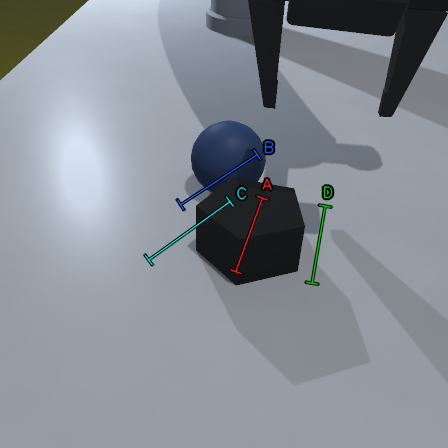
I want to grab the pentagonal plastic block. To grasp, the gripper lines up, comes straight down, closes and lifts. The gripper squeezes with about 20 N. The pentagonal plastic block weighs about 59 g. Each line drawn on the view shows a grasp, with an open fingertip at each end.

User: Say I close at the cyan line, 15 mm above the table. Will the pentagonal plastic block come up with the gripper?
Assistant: No.
